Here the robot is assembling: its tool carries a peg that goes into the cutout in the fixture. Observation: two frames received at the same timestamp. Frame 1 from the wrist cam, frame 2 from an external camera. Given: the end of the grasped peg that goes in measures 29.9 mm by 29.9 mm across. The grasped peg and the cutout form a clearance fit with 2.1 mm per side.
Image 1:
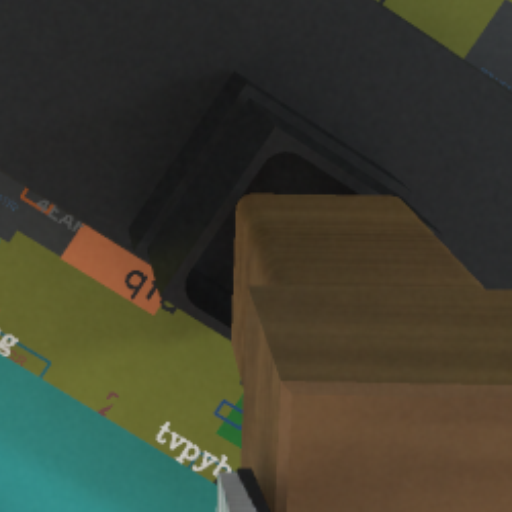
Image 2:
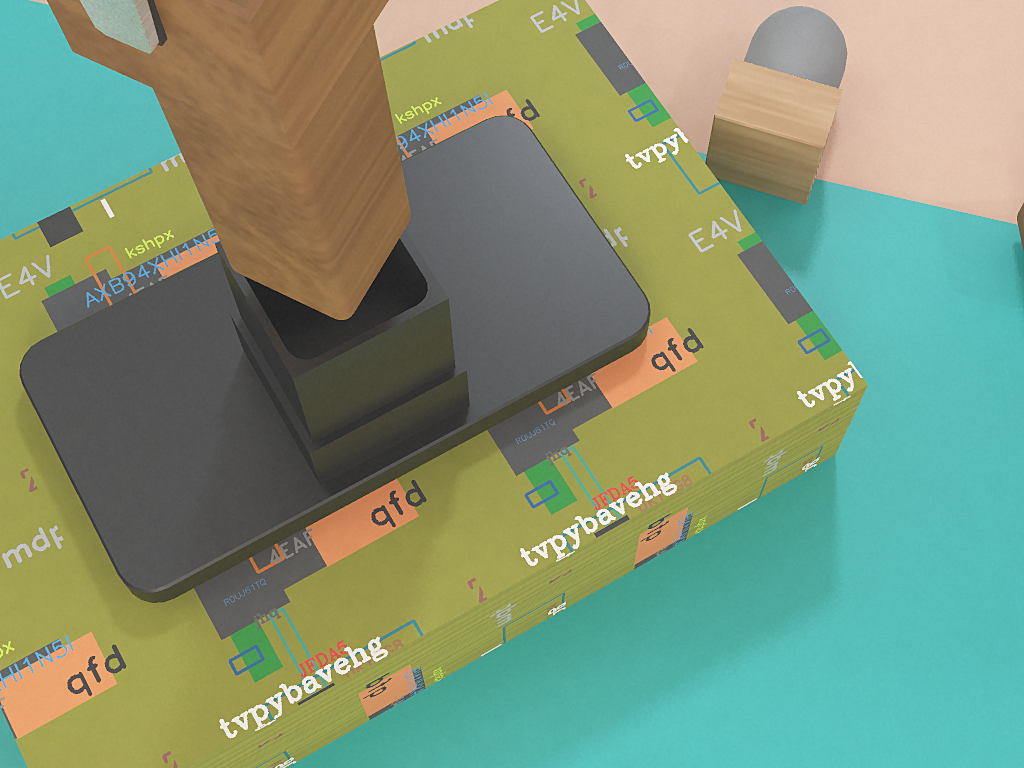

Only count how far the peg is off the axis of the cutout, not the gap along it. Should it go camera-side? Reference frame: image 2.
Yes.
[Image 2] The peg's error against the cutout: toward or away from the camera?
Away
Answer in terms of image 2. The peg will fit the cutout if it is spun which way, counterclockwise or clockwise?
clockwise
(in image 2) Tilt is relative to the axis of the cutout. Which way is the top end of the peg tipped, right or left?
It's tipped left.
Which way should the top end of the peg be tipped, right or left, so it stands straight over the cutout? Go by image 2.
It should be tipped right.
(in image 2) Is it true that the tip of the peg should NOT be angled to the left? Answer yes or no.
no
